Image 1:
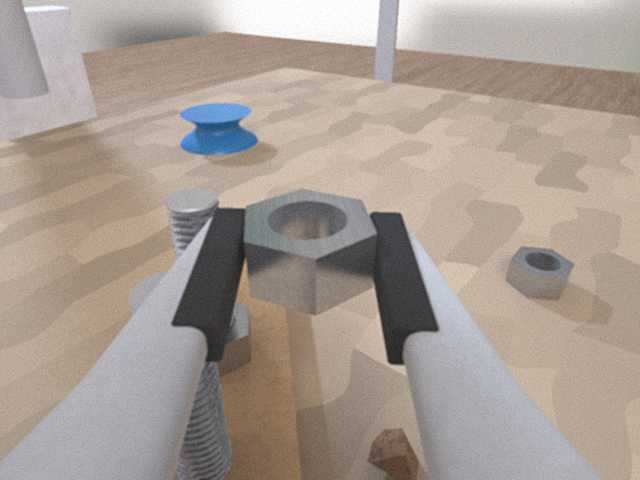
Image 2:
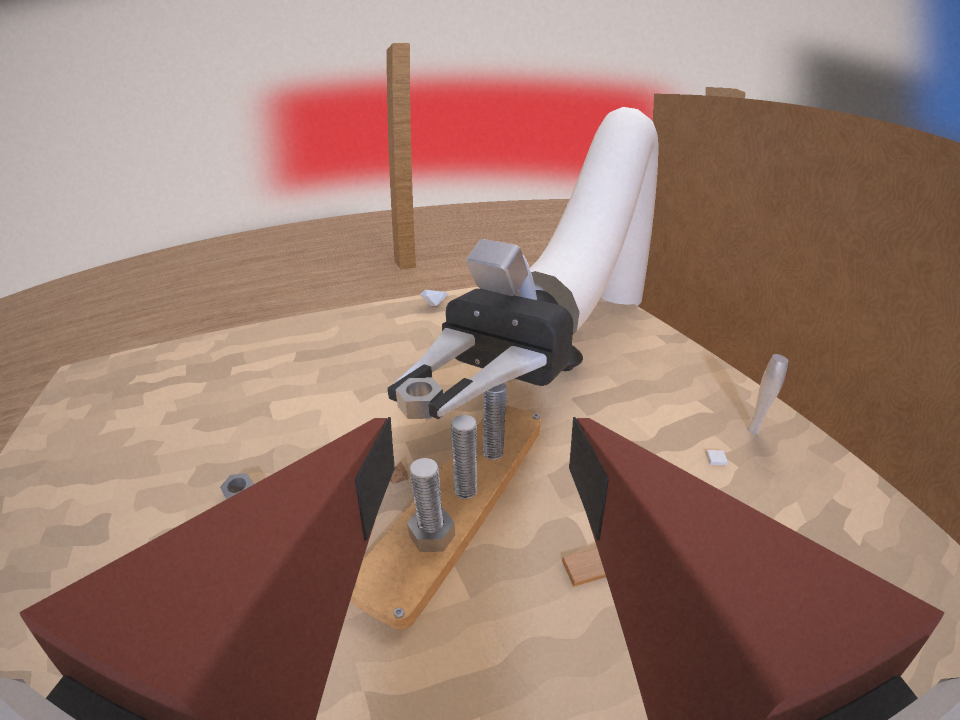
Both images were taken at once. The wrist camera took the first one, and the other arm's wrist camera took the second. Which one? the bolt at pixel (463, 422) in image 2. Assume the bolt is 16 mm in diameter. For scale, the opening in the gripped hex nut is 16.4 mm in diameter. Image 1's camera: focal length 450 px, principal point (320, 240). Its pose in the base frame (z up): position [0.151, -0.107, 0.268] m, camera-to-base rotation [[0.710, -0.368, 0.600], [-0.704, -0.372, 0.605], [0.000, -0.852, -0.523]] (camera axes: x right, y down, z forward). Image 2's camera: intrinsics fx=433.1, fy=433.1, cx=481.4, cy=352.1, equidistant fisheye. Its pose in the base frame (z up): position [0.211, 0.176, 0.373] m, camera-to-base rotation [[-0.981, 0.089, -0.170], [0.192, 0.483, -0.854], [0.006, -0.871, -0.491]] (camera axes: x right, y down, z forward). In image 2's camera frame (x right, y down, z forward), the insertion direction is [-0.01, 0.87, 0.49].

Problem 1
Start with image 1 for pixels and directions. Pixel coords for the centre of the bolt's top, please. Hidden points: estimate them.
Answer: (166, 290)
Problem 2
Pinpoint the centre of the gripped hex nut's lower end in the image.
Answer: (308, 272)
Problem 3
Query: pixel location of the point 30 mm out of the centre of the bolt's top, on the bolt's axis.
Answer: (136, 157)
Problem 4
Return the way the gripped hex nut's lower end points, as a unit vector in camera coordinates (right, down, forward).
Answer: [0.00, 0.85, 0.52]
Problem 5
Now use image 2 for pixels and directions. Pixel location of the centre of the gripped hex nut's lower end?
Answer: (420, 406)
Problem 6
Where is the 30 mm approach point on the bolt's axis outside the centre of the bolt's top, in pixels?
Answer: (462, 380)
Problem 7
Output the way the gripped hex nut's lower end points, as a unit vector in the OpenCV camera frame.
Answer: [-0.01, 0.87, 0.49]
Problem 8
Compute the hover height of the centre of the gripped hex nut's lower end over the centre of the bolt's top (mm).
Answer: 1.4 mm
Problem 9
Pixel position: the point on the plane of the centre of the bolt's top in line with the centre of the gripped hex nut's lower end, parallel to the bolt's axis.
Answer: (420, 408)
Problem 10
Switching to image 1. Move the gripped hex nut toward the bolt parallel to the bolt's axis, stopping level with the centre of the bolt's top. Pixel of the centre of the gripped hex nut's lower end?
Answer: (308, 277)
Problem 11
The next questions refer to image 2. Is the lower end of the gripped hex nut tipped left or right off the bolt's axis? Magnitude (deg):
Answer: 0°
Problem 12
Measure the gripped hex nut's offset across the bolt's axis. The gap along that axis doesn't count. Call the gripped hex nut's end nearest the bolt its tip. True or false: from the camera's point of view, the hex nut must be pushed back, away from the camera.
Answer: False
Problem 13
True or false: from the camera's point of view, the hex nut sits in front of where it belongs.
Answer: False
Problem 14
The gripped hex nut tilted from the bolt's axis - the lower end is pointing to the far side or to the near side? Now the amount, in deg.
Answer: 0°
